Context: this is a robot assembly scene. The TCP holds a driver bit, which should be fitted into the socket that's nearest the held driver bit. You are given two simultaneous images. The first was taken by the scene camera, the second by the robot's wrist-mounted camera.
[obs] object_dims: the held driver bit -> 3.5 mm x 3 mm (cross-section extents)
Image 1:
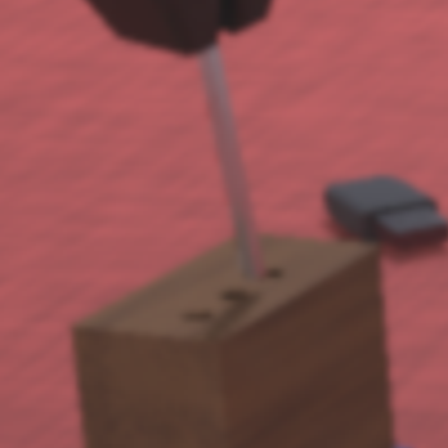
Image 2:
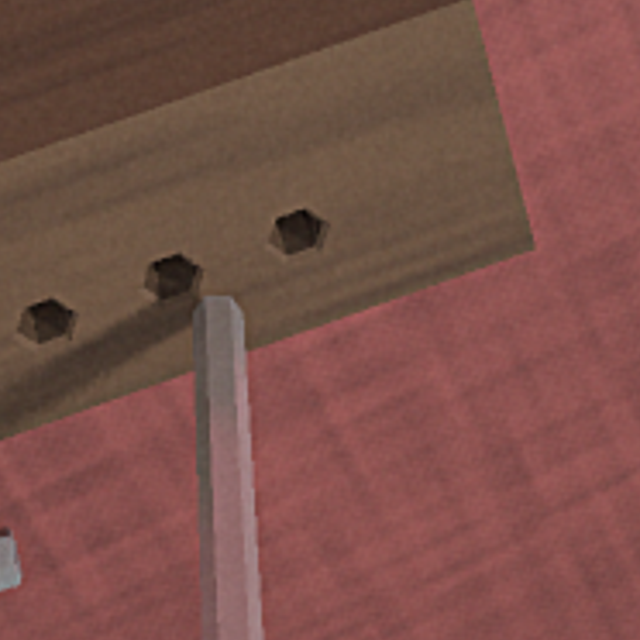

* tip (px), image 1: [254, 275]
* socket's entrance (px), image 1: [234, 294]
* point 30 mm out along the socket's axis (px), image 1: [214, 87]
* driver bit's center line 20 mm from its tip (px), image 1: [227, 148]
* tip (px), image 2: [217, 311]
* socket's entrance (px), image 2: [171, 280]
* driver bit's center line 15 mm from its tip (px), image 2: [225, 491]
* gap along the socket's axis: 2 mm
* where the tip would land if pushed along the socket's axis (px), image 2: [210, 289]
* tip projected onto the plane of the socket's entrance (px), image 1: [255, 290]
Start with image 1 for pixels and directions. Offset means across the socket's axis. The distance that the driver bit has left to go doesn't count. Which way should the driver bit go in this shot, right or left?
It should go left.
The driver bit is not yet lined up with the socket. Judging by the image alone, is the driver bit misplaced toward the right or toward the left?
Toward the right
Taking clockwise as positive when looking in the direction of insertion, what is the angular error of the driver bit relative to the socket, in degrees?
16°
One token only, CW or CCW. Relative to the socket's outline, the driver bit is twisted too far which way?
CW
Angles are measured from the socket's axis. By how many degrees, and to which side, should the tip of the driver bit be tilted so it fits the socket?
6° to the left
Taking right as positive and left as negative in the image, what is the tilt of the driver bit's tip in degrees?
6°
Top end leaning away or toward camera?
toward
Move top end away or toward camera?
away
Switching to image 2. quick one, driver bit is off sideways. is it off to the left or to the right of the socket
to the right
